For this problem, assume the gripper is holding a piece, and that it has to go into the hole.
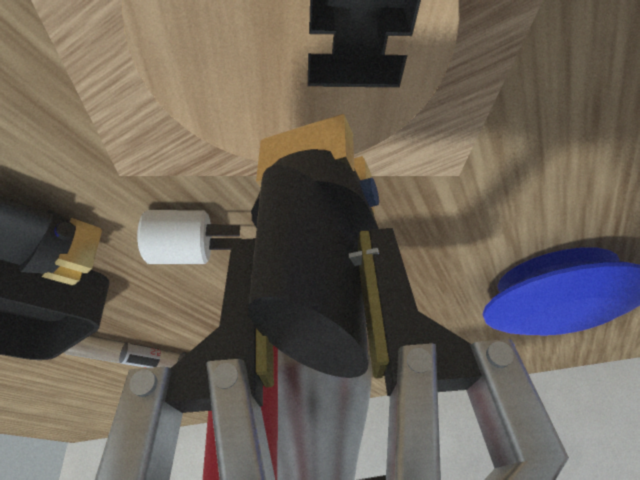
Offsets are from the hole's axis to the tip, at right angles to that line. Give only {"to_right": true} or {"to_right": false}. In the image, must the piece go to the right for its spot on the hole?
{"to_right": true}

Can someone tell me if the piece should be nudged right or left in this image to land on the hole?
It should be nudged right.

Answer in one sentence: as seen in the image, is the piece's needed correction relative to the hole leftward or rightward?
Its needed correction is rightward.

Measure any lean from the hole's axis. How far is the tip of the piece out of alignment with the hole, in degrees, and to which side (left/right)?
3 degrees, right

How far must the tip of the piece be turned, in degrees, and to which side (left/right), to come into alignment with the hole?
3 degrees, left

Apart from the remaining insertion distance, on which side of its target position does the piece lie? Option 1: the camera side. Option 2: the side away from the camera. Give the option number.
2

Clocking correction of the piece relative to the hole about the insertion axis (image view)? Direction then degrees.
CW 25 deg

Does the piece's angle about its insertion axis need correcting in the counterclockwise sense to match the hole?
No.

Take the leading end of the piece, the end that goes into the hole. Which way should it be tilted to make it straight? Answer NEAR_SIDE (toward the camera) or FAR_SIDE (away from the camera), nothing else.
NEAR_SIDE

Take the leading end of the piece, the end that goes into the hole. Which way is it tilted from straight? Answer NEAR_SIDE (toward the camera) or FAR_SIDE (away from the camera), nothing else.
FAR_SIDE

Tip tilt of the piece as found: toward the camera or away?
As found, the tip is tilted 2° away from the camera.

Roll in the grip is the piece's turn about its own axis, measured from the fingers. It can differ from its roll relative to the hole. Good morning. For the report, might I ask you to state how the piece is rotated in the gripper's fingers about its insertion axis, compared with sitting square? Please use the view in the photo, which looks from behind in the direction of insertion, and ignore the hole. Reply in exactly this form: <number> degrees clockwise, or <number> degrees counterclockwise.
20 degrees counterclockwise
